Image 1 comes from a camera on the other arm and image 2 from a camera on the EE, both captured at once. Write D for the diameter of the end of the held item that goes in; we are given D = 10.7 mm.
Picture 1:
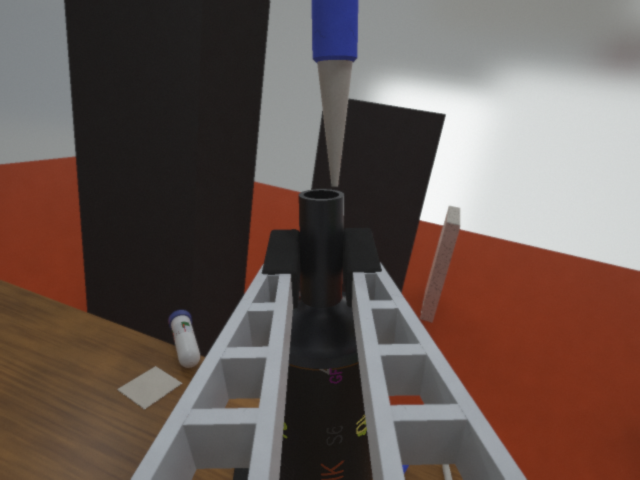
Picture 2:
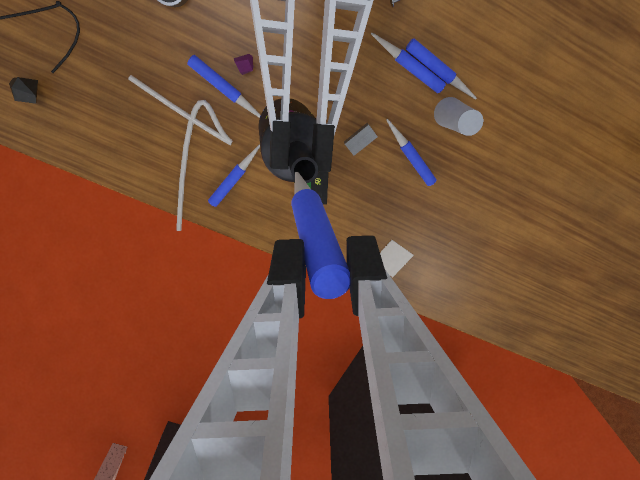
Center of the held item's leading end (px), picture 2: (296, 173)
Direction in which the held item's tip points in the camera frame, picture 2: [-0.16, -0.49, 0.86]
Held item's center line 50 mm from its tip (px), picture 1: (334, 14)
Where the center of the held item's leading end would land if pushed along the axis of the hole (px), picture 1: (334, 193)
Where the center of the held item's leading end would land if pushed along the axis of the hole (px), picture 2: (296, 172)
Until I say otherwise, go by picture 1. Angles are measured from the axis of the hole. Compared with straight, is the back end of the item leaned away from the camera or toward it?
Away from the camera
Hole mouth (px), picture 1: (321, 194)
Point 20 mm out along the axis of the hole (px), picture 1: (321, 131)
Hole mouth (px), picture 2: (304, 170)
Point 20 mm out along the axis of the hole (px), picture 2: (309, 181)
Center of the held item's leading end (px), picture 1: (334, 186)
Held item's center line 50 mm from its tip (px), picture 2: (309, 213)
